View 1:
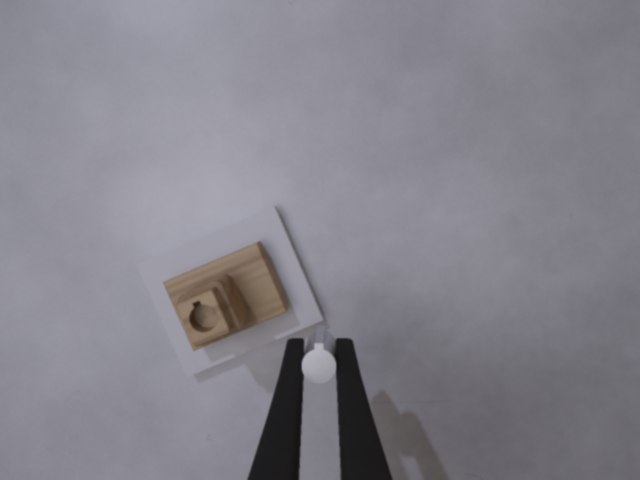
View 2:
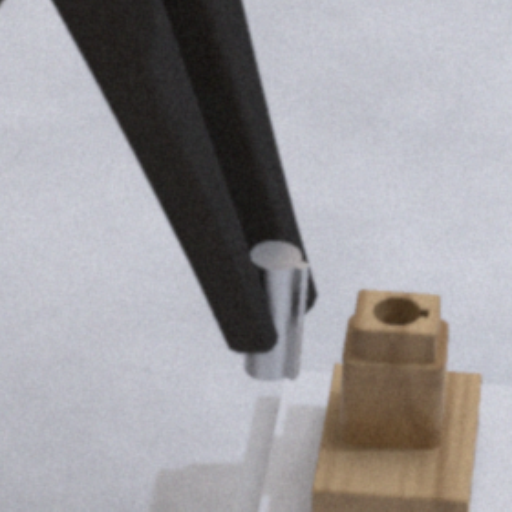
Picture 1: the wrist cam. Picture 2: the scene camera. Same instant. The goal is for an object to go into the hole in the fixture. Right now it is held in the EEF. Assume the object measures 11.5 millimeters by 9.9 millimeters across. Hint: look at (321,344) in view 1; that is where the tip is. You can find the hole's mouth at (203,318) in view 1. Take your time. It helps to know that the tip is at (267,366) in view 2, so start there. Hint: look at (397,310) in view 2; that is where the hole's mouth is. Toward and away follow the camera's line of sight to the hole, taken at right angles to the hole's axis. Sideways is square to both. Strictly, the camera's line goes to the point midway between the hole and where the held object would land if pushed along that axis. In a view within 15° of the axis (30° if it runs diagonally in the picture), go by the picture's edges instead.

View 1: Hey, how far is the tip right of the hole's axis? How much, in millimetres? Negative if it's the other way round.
42.0

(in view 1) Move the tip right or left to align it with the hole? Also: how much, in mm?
Left, 42.0 mm

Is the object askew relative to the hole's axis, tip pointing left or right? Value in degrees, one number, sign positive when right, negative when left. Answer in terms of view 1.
3

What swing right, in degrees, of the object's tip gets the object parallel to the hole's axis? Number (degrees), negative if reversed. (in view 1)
-3

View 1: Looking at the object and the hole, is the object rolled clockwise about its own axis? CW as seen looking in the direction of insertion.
Yes

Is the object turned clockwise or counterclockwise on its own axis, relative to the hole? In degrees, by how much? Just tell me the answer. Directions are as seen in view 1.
Clockwise, 23°

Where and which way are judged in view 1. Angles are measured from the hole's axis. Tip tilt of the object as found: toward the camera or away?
As found, the tip is tilted 2° away from the camera.

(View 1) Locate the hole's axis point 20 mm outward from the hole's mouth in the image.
(188,332)

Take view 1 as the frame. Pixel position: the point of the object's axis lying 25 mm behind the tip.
(319,364)

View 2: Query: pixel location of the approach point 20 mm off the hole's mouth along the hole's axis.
(399,233)

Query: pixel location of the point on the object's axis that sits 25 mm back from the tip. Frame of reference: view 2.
(275,263)

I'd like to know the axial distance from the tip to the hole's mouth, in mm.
11.8 mm

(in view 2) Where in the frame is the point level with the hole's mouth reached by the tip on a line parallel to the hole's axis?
(267,413)

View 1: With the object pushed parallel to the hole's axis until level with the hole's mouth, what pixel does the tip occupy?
(321,335)

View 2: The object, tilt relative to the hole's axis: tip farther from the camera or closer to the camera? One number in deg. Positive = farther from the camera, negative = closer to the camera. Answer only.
0
